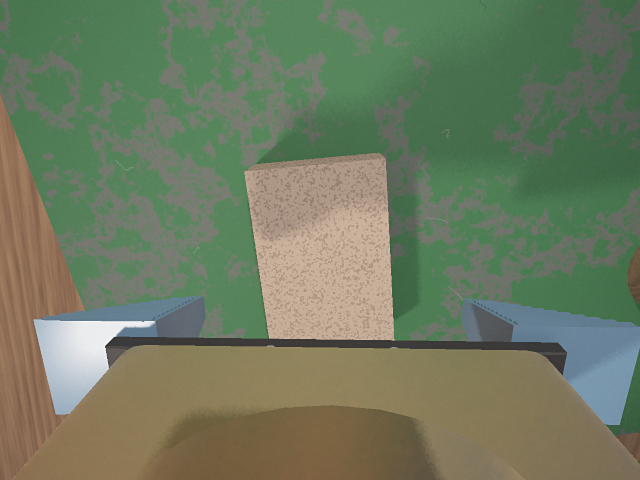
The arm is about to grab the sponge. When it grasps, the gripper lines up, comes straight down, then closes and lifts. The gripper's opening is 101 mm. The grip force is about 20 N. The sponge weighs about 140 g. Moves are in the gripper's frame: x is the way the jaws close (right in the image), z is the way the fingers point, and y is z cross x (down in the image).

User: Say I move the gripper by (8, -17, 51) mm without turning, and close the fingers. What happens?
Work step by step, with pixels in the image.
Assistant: Open fingertips: (248, 230) and (451, 231)
Their height above the table: 15 mm
Way in: clear.
The fingers overlap it by 12 mm from their tips.
Width at the pads: 63 mm
Once gripped, the pads press on it head-on.
Weight: about 140 g
Center of mass: (324, 257), 15 mm horizontally from the middle of where it's gripped
The pads can hold that.
Answer: It's held firmly, and lifts cleanly.

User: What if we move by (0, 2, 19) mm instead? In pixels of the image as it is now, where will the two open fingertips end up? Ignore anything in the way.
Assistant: (218, 290) and (448, 292)

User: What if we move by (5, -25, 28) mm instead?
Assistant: (230, 227) and (459, 228)

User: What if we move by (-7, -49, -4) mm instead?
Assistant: (168, 186) and (458, 186)

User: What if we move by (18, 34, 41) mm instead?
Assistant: (269, 330) and (468, 333)
